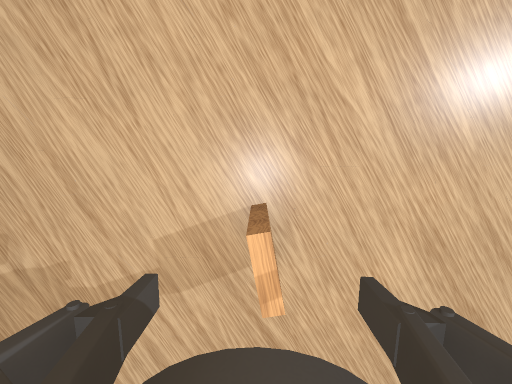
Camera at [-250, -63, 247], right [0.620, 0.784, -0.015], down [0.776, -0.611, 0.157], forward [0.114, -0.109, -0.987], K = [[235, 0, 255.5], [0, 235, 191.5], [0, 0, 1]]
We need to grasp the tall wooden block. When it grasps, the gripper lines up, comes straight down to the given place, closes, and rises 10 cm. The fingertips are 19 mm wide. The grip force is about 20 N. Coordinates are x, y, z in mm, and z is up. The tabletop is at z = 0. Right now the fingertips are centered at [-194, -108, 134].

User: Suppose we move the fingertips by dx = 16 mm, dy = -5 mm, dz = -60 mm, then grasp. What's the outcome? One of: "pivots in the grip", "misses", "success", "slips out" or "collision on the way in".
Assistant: success
